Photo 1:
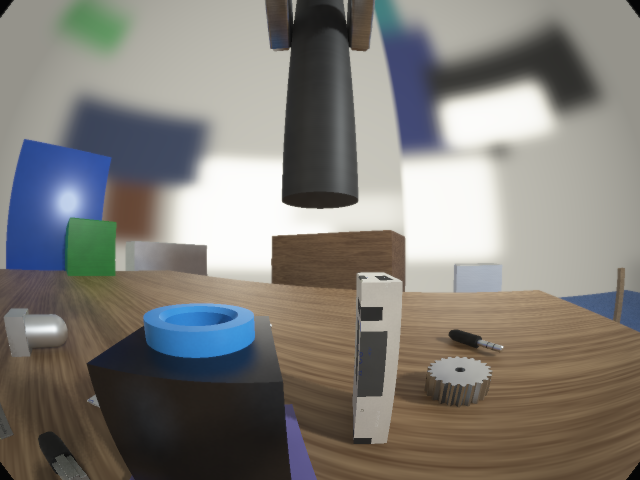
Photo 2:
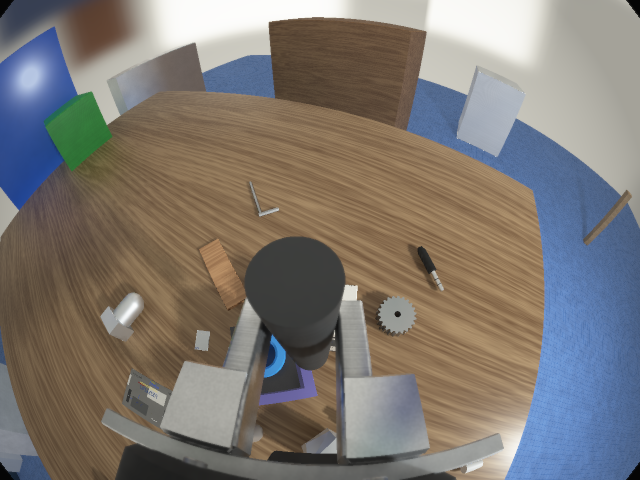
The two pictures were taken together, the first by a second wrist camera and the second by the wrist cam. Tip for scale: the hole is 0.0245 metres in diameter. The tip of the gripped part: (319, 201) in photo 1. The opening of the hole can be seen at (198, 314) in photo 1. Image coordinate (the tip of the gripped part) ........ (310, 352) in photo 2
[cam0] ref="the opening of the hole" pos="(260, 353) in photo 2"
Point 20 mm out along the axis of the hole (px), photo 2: (254, 349)
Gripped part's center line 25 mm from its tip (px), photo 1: (319, 129)
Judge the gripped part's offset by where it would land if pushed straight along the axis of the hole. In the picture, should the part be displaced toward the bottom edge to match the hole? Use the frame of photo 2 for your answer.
No
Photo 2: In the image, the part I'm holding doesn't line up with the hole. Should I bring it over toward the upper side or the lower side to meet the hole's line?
upper
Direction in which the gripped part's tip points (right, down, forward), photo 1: [0.00, 1.00, -0.06]
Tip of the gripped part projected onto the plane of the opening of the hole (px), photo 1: (319, 323)
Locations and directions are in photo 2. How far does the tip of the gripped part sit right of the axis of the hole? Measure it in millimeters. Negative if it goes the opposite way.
41.7
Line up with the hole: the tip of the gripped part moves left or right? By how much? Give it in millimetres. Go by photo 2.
41.7 mm left
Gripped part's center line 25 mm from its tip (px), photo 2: (308, 346)
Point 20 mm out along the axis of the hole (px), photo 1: (196, 256)
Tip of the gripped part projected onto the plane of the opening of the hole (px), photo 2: (311, 359)
